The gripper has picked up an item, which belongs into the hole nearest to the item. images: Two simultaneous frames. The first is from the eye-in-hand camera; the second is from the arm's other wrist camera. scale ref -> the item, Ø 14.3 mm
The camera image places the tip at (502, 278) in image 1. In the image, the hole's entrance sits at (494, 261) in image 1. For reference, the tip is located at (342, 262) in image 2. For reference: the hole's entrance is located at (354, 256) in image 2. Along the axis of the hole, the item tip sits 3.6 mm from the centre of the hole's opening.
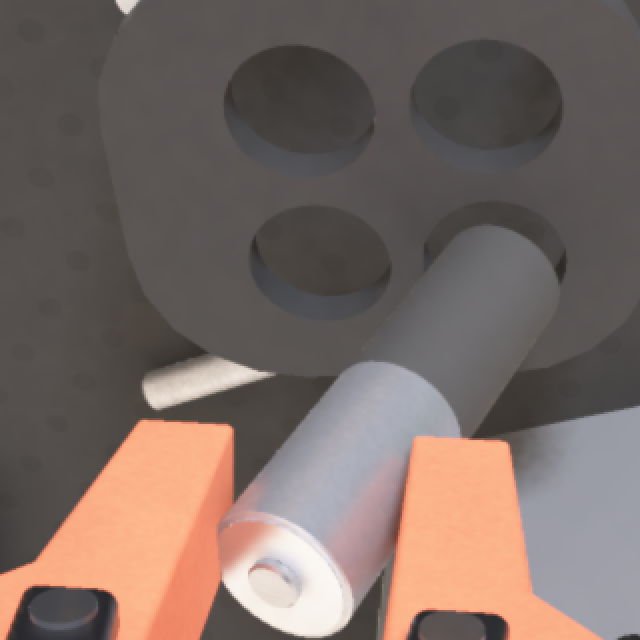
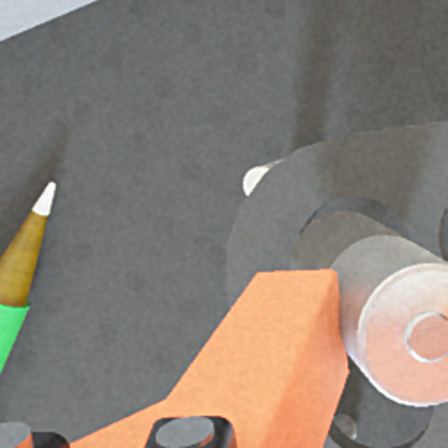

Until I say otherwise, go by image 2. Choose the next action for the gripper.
Tilt the item's tail end 21.7° left, pivoting on its tip. Move the item 0.9 mm right. Then push it straight in.
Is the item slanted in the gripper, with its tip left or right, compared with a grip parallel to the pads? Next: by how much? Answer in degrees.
Left, 21.6°
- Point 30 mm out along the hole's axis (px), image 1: (485, 438)
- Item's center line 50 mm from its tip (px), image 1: (278, 578)
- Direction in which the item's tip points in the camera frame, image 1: [0.41, -0.49, 0.77]
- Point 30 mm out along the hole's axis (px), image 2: (303, 297)
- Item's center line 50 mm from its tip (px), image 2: (428, 335)
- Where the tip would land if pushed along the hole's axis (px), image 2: (347, 258)
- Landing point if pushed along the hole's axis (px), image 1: (502, 259)
